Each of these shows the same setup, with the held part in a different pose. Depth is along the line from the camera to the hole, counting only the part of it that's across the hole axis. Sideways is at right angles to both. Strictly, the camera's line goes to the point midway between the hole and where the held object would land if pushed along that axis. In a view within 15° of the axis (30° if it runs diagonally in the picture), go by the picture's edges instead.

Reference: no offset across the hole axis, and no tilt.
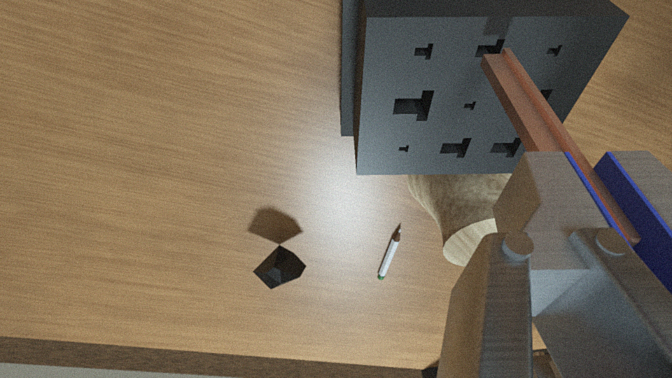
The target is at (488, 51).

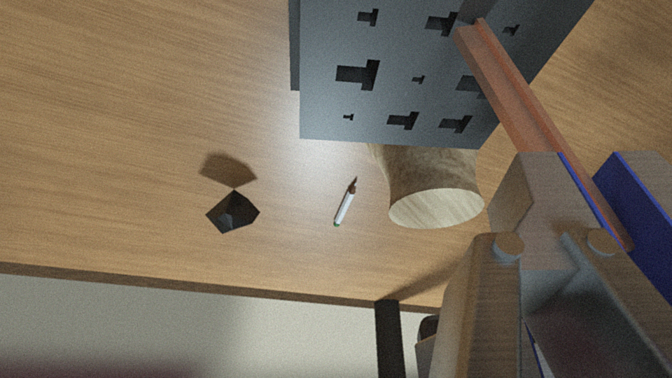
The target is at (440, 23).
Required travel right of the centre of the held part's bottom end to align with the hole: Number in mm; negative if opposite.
-6.5
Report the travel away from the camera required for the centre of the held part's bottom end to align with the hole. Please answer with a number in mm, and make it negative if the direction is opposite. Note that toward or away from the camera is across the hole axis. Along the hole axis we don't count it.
-4.4
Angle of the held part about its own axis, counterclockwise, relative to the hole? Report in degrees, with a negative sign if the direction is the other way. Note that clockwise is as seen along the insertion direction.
5
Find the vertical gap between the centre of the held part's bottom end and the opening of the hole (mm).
1.7

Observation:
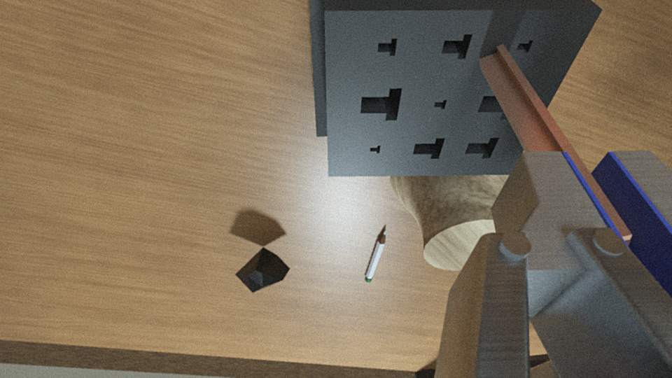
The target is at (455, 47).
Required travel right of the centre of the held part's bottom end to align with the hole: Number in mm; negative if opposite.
-7.5
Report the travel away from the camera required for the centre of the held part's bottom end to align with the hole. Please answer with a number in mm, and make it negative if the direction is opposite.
-11.1
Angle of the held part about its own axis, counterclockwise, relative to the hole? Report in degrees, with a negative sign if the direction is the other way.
26
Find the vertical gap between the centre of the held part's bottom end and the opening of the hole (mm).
0.5

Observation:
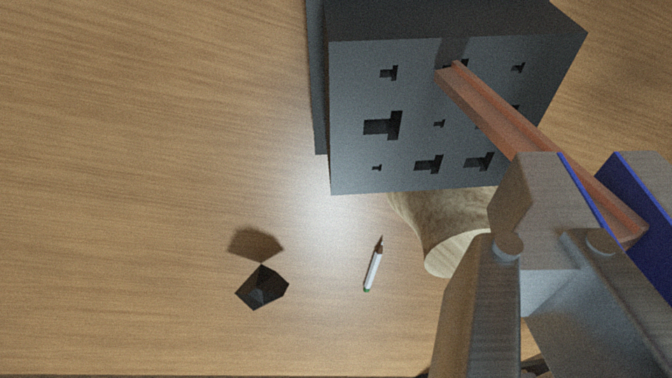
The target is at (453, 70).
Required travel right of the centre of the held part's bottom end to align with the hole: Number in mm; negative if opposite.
2.8
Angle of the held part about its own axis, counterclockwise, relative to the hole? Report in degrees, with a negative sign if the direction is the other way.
5
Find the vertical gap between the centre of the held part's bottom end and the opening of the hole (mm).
0.9

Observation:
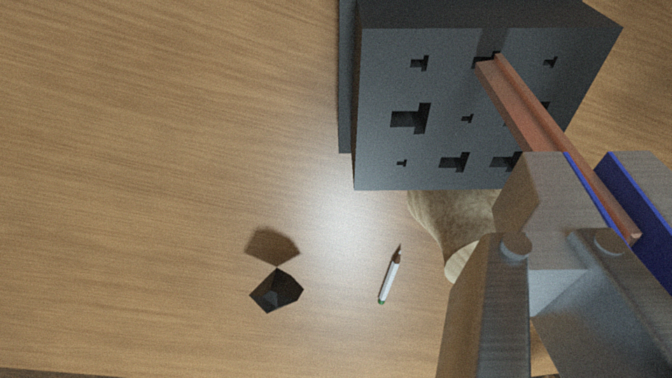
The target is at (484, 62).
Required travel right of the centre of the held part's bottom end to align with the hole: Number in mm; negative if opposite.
-0.1
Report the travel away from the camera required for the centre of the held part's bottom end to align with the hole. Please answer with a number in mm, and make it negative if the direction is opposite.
0.1
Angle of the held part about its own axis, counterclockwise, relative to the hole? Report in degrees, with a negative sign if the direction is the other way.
8
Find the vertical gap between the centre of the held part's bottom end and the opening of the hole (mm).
2.0

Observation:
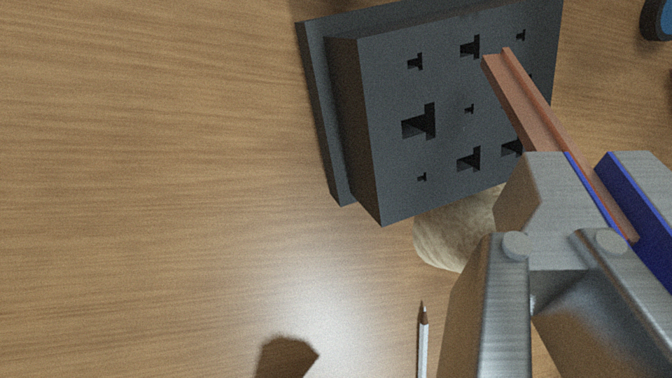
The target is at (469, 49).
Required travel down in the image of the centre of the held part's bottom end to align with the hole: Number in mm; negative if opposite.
-2.3
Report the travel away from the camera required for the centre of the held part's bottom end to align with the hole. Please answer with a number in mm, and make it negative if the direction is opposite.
-0.8
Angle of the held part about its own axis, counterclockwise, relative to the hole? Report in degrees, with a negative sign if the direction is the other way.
-1
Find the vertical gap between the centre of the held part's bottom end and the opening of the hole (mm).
11.4

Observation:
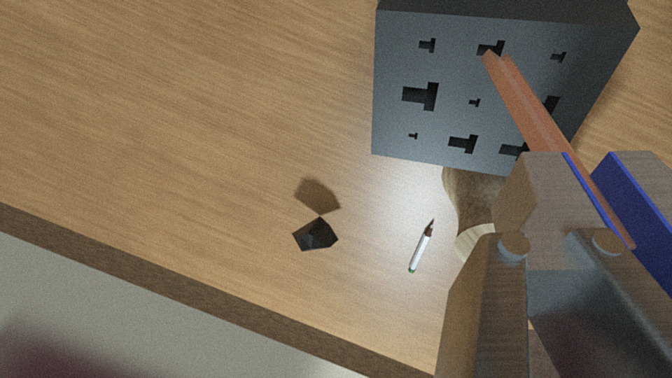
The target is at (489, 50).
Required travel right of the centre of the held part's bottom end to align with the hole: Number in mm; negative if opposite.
-0.8
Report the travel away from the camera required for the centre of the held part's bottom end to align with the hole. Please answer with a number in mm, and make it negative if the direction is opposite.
3.7
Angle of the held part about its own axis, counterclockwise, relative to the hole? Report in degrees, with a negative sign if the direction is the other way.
-35
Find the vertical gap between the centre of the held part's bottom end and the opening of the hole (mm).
12.4

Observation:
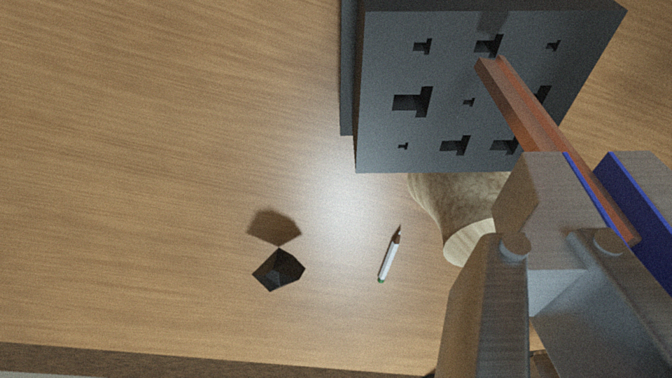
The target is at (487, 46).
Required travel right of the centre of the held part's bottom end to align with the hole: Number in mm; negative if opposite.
3.0
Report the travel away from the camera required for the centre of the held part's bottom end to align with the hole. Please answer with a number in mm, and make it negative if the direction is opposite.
-1.4
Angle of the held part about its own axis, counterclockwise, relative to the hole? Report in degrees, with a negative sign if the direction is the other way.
-12
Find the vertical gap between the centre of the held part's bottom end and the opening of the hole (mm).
6.1
